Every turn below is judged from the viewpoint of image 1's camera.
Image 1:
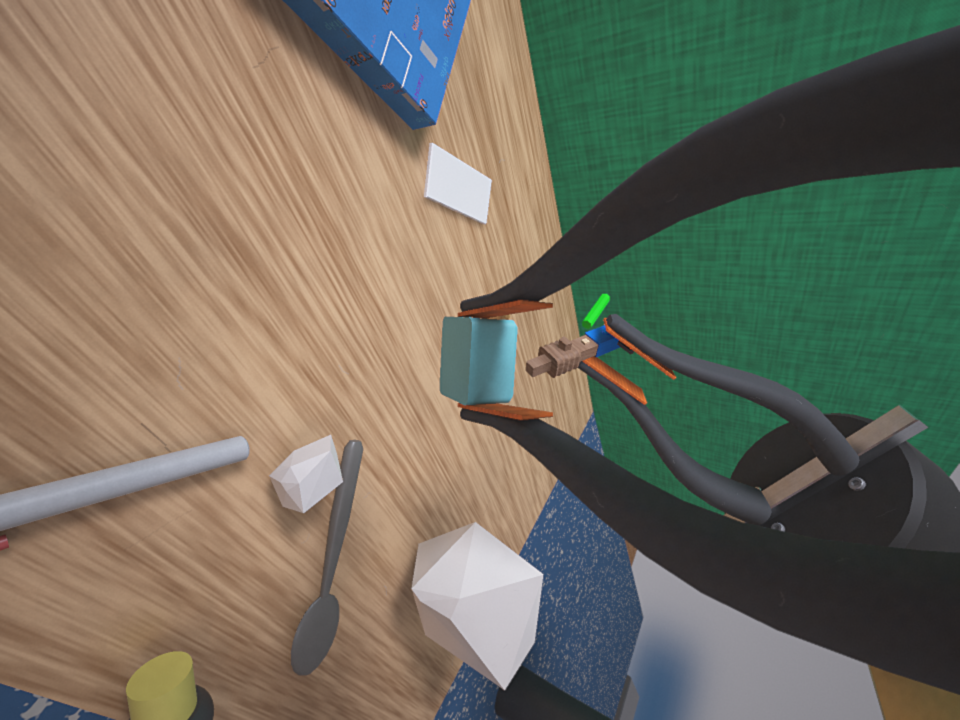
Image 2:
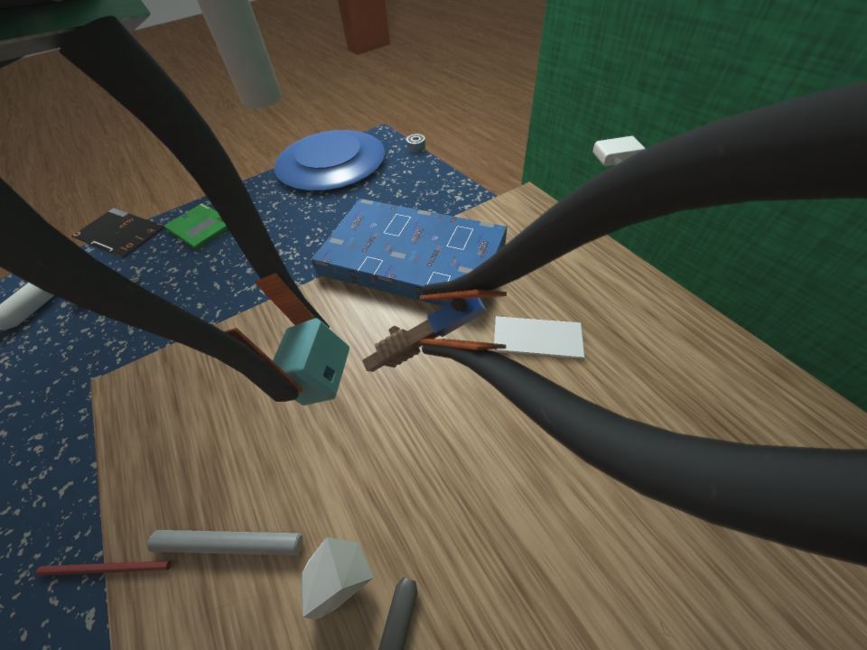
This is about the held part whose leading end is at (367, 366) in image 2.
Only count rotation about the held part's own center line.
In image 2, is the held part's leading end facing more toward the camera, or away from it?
away
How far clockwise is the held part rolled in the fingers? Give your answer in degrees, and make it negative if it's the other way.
-13
